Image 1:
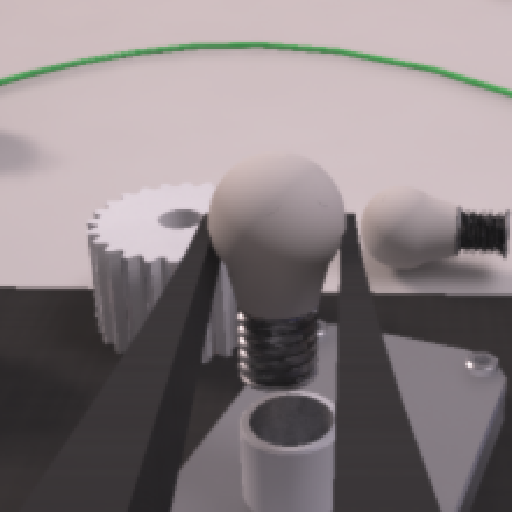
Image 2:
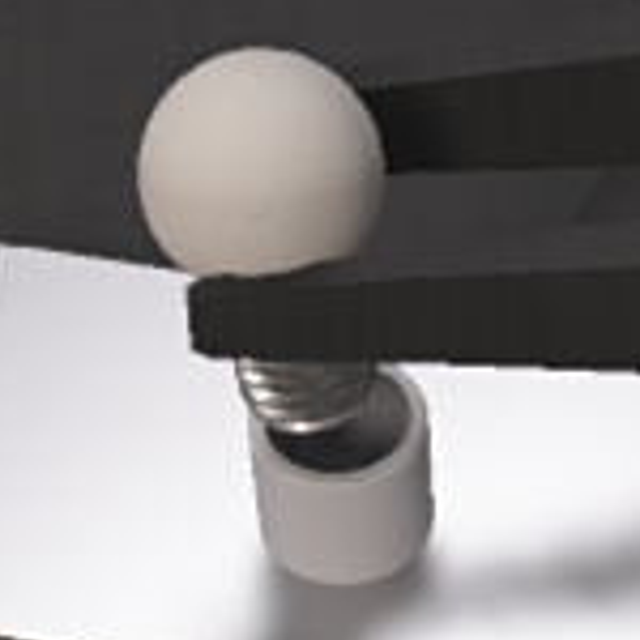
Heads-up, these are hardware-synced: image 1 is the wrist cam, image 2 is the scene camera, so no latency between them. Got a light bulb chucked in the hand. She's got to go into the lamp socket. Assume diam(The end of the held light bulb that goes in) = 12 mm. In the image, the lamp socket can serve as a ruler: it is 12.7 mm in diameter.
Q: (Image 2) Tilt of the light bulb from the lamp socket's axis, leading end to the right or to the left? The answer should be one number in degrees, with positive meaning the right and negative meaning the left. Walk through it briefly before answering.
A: Leading end at [310, 382]
30 mm back along its center line: [249, 124]
If it were straight, that would be at [285, 123]
The difference has a component of 36.3 px to the left
At about 12.87 px/mm, that's 36.3 / 12.87 = 2.8 mm
Its upper end leans asin(2.8 / 30) = 5° that way, so its leading end points to the right
Final answer: 5
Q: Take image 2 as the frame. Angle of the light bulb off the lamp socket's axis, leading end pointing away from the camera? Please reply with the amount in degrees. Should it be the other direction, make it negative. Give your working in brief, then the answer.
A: If it were straight, the light bulb would be seen about 42° from end-on
It's seen about 43° from end-on
Its upper end leans 43 - 42 = 1° further from the camera, so its leading end points nearer to the camera
Final answer: -1
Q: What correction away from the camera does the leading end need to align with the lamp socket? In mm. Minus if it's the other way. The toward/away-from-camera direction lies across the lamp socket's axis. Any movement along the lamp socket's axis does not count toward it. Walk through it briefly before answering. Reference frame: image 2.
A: Image 2: leading end at [310, 382], lamp socket at [337, 416]
Image 1: leading end at [278, 374], lamp socket at [291, 419]
Let g be the gap along the axis, d the offset away from image 2's camera, and s the offset to the right in image 2
s ≈ -2.0 mm
In image 2 it looks 3.0 mm out along the axis: 0.66 g + 0.75 d = 3.0
In image 1 it looks -1.8 mm across the axis (right is positive): 1.0 d - 0.08 s = -1.8
Solving: g = 6.8 mm, d = -2.0 mm
Final answer: 2.0
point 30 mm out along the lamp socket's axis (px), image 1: [286, 241]
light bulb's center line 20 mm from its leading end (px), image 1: [277, 249]
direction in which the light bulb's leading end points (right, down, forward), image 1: [-0.02, 0.94, 0.34]
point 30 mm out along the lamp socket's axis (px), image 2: [315, 165]
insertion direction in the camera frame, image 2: [0.05, 0.57, 0.82]
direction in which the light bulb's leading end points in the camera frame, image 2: [0.15, 0.57, 0.81]
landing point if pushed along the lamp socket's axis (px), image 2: [315, 436]
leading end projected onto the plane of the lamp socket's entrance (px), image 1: [279, 411]
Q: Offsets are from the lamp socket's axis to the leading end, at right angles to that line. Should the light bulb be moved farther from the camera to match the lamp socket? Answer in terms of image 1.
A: No
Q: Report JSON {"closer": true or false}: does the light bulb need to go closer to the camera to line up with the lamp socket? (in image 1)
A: {"closer": true}
